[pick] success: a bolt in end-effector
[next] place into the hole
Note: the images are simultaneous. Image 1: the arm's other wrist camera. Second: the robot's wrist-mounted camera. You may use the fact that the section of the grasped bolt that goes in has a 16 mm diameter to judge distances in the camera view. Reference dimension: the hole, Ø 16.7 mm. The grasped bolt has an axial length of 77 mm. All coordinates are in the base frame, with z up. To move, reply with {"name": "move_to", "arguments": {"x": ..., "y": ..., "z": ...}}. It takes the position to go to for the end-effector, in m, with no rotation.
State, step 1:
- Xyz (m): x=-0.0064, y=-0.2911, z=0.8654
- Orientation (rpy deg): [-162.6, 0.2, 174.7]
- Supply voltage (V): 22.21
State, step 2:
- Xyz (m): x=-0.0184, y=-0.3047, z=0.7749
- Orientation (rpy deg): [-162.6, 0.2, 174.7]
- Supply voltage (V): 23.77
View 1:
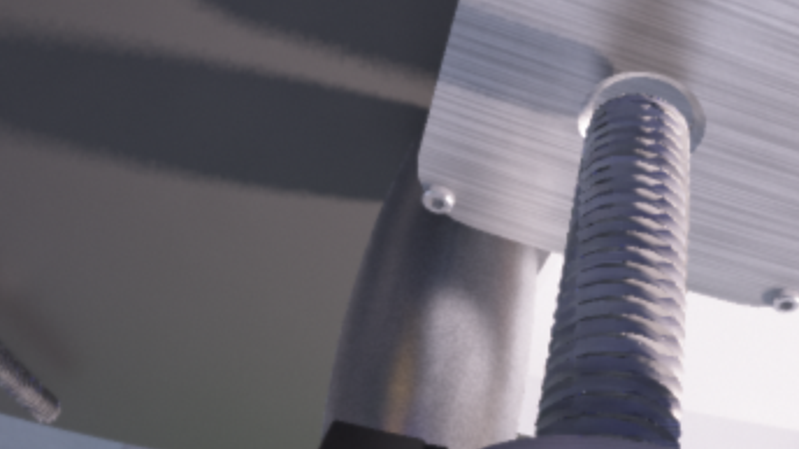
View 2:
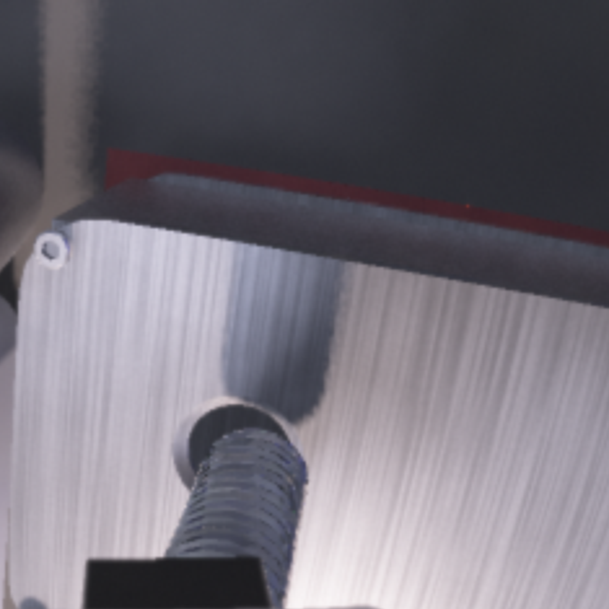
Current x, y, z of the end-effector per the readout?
x=-0.0184, y=-0.3047, z=0.7749
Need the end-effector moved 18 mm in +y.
{"name": "move_to", "arguments": {"x": -0.0184, "y": -0.2867, "z": 0.7749}}
